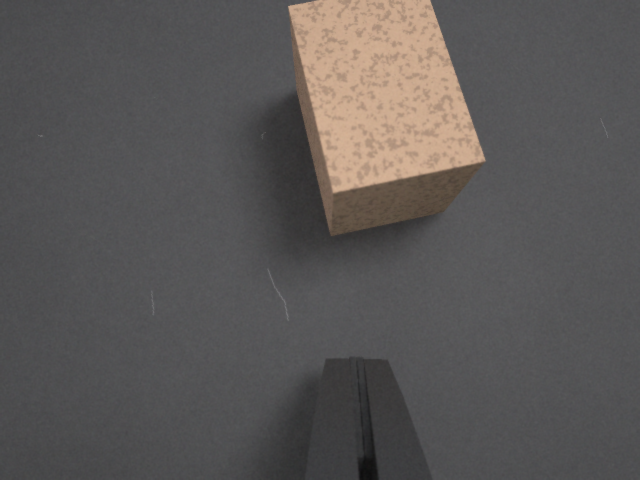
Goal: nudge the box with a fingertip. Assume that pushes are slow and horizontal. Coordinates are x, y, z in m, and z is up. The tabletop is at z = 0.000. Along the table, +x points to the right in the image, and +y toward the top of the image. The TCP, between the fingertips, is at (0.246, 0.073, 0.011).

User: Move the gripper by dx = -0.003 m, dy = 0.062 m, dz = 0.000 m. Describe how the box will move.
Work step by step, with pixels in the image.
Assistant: The push goes from (355, 371) to (343, 185).
In the image, it goes mostly up.
The center of mass is at (373, 118). Projected to the push's height, it's at (370, 134).
The push's line passes left of the center of mass.
Pushing up, left of the center of mass, turns it clockwise.
Answer: It slides, and turns clockwise by about 10° (seen from above).
